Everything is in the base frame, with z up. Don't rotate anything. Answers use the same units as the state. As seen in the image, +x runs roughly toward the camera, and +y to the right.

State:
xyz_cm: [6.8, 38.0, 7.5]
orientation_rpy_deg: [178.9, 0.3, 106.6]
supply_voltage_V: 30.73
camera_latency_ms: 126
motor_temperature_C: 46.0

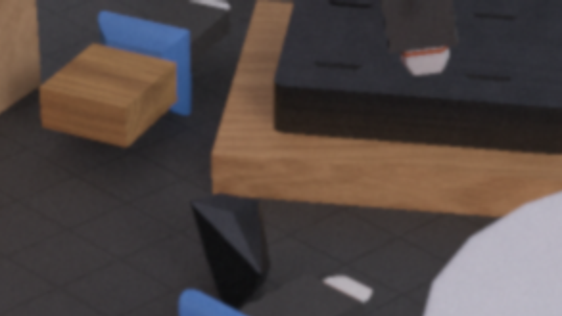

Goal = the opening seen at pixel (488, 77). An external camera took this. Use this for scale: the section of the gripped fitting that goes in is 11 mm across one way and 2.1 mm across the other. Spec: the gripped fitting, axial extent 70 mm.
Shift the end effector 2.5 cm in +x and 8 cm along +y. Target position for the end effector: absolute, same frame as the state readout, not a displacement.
[9.3, 46.0, 7.5]
